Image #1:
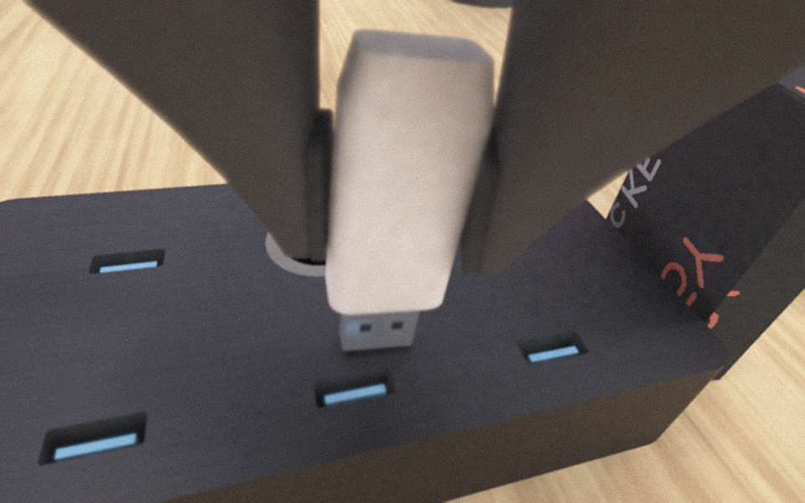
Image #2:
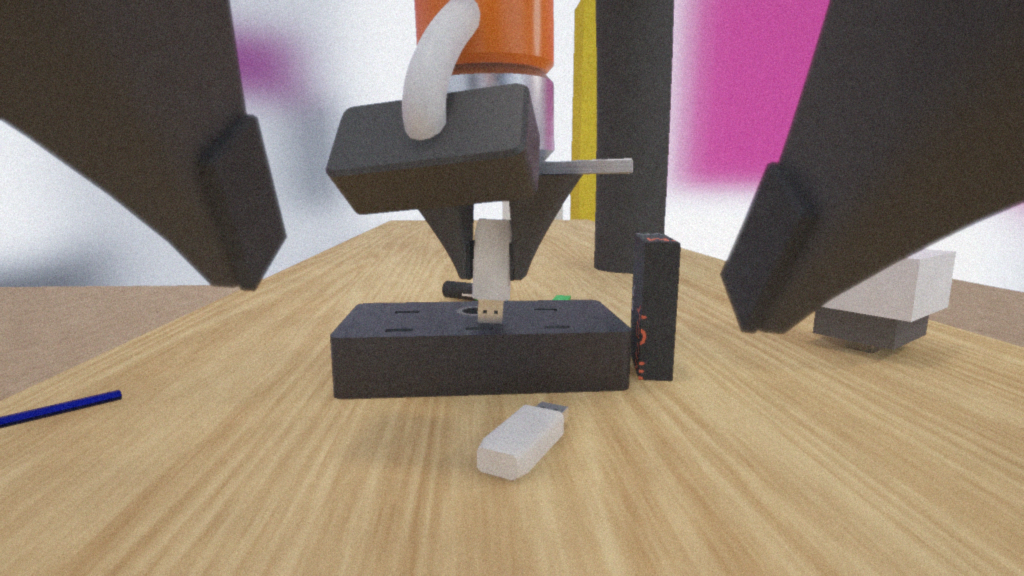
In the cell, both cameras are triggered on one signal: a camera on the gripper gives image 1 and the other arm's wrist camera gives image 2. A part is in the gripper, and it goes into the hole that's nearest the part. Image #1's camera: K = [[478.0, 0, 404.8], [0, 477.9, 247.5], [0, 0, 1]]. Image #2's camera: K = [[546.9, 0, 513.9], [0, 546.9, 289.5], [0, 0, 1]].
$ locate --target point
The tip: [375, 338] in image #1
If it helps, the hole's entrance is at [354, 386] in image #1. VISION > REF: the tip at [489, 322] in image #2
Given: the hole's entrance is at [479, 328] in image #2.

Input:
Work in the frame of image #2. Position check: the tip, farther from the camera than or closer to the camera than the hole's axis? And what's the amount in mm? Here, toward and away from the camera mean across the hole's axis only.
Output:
8.2 mm farther
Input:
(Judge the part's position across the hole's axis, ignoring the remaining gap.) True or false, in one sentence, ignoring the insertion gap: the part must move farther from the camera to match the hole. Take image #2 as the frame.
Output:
False, it must not move farther from the camera.
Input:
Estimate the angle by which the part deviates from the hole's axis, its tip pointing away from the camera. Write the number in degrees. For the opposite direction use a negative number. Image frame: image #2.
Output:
-1.1
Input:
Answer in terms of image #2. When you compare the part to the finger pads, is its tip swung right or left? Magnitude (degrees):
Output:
3.8 deg left
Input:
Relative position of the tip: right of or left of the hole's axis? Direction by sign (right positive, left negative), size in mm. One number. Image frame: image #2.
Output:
5.1
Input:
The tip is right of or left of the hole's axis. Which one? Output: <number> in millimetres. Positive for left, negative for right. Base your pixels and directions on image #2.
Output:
-5.1
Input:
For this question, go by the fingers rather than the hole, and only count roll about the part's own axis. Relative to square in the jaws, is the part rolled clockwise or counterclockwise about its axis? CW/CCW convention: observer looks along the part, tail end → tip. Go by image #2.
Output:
Counterclockwise
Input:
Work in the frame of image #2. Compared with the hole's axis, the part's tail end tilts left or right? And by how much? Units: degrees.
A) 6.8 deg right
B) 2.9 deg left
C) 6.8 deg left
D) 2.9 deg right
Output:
D
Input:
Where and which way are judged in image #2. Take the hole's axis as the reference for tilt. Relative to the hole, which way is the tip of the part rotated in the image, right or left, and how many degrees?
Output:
Left, 2.9 degrees
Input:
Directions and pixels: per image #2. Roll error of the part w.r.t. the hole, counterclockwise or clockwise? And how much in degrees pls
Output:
4.3 deg clockwise
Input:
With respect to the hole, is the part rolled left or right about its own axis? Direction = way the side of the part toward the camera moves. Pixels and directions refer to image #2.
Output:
Left
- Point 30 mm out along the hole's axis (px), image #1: [363, 243]
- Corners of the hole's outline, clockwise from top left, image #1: [312, 379], [388, 365], [397, 392], [317, 408]
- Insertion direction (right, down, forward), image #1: [-0.10, 0.75, 0.65]
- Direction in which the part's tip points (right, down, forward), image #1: [-0.15, 0.77, 0.62]
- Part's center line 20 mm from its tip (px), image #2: [491, 281]
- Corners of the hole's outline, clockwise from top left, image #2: [465, 327], [492, 326], [493, 329], [465, 330]
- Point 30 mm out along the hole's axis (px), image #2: [478, 264]
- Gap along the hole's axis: 0.6 mm
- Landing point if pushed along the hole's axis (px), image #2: [489, 323]
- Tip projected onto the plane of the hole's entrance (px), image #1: [375, 340]
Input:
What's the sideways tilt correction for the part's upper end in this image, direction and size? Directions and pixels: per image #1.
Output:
Left, 2.5°
